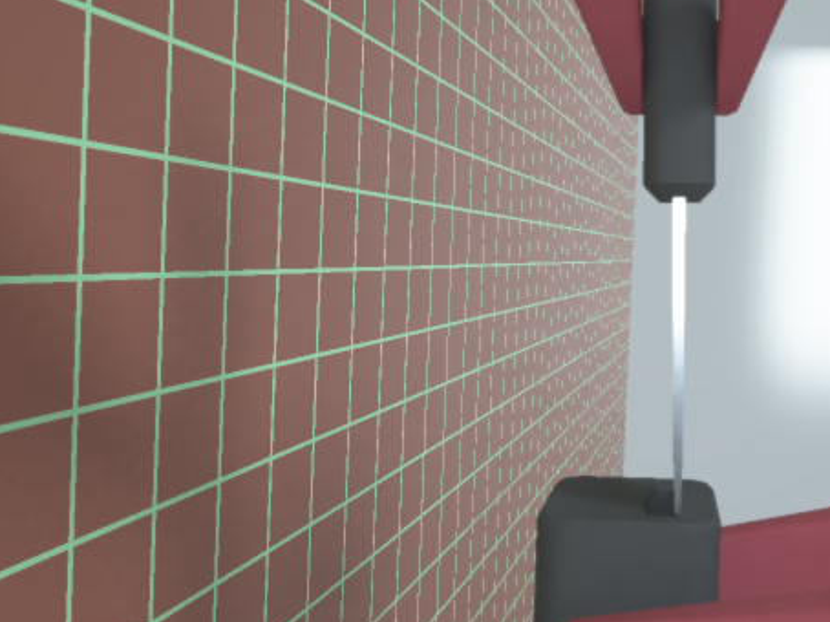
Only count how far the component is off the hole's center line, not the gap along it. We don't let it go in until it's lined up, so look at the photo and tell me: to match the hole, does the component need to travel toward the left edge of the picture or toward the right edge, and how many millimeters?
Toward the left edge, 2.4 mm

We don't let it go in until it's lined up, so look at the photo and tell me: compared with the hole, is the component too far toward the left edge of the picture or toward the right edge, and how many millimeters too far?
Toward the right edge, 2.4 mm

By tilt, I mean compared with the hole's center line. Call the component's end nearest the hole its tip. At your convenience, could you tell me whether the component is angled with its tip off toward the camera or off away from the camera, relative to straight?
Away

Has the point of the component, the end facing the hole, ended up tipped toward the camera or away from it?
Away from it

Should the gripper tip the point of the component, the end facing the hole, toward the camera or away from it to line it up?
Toward the camera
